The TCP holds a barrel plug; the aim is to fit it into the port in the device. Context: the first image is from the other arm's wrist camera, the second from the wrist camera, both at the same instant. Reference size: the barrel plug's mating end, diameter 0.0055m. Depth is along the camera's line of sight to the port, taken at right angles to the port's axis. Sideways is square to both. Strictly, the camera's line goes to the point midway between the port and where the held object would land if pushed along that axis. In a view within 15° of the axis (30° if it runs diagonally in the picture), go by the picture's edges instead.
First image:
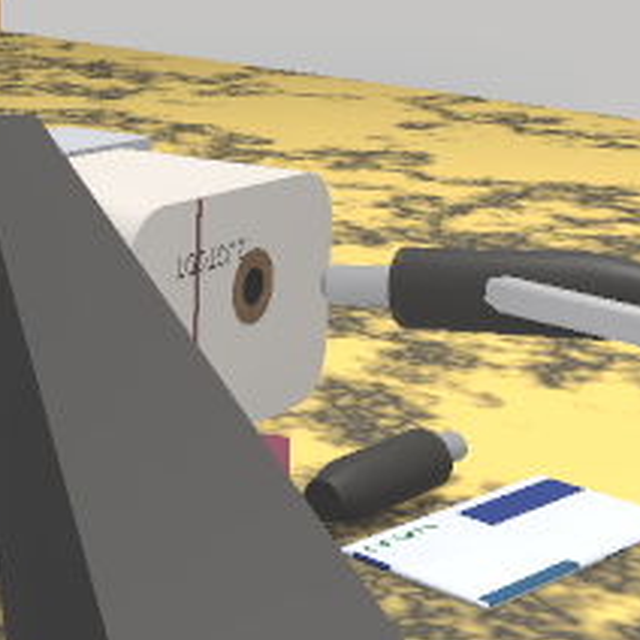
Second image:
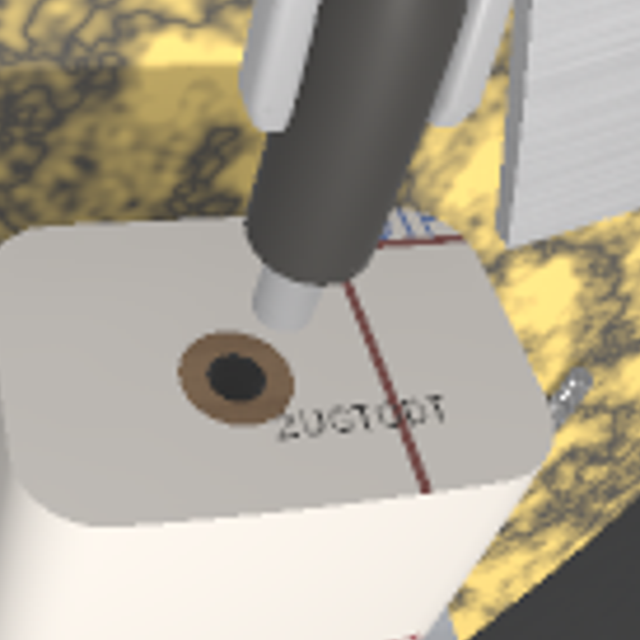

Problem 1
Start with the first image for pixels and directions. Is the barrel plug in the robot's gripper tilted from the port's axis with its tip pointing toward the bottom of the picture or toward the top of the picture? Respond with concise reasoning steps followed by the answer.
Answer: Tip at [327, 284]
30 mm back along its center line: [552, 294]
If it were straight, that would be at [548, 323]
The difference has a component of 30.3 px toward the top of the picture
At about 7.99 px/mm, that's 30.3 / 7.99 = 3.8 mm
Its back end leans asin(3.8 / 30) = 7° that way, so its tip points toward the bottom of the picture
So: Down
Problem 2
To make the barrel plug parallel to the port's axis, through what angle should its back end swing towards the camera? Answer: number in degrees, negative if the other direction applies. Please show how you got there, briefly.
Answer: If it were straight, the barrel plug would be seen about 63° from end-on
It's seen about 64° from end-on
Its back end leans 64 - 63 = 1° further from the camera, so its tip points nearer to the camera
So: 1
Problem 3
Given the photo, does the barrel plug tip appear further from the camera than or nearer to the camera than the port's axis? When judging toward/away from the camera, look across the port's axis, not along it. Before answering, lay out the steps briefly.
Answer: The first image: tip at [327, 284], port at [253, 286]
The second image: tip at [280, 311], port at [236, 377]
Let g be the gap along the axis, d the offset away from the first image's camera, and s the offset downward in the first image
s ≈ -2.2 mm
In the first image it looks 9.7 mm out along the axis: 0.87 g + 0.49 d = 9.7
In the second image it looks 1.8 mm across the axis (right is positive): -0.97 d - 0.25 s = 1.8
Solving: g = 11.9 mm, d = -1.3 mm
So: Nearer
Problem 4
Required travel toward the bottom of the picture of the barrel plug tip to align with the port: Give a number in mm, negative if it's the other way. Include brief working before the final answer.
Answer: Tip at [327, 284], port at [253, 286]
Gap along the axis ≈ 11.8 mm
Pushed straight in, it lands at [251, 270]
Its miss has a component of 15.6 px toward the top of the picture
Scale that way ≈ 6.96 px/mm
Offset = 15.6 / 6.96 = 2.2 mm
So: 2.2
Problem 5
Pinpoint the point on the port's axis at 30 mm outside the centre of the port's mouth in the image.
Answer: [457, 324]
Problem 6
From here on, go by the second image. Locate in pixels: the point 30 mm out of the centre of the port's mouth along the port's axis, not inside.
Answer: [316, 126]
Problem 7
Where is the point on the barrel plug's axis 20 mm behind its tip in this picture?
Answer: [337, 151]
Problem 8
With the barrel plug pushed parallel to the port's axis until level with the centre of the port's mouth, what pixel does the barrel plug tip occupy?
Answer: [249, 398]
